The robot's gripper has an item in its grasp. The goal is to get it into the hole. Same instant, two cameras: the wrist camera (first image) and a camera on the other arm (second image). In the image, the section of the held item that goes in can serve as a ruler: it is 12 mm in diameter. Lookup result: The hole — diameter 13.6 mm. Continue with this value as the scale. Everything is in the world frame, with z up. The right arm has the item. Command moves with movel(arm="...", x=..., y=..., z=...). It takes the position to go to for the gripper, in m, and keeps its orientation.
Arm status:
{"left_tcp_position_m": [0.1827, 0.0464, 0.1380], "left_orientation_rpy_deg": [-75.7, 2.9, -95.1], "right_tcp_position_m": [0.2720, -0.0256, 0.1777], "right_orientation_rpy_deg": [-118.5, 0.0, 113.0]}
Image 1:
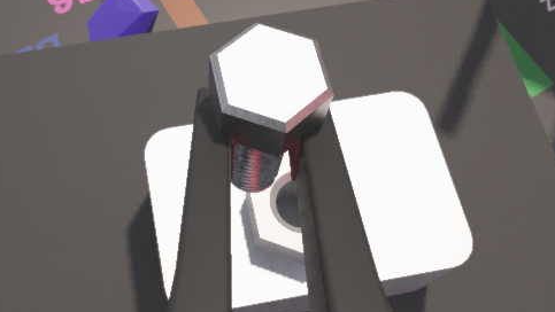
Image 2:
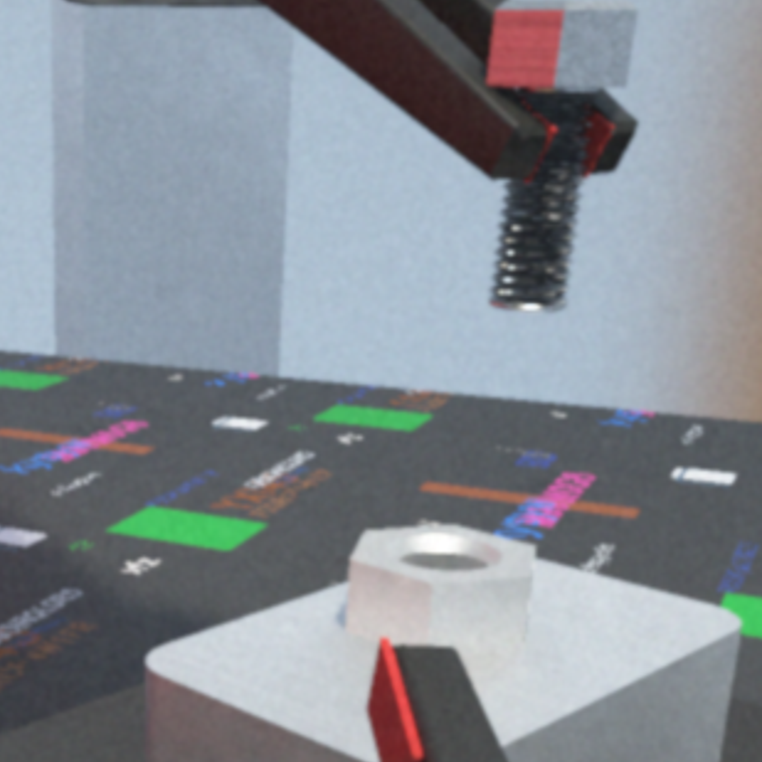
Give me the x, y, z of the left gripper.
[0.1827, 0.0464, 0.1380]
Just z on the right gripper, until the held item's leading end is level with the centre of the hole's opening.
movel(arm="right", x=0.2720, y=-0.0256, z=0.1417)
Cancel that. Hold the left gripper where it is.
movel(arm="left", x=0.1827, y=0.0464, z=0.1380)
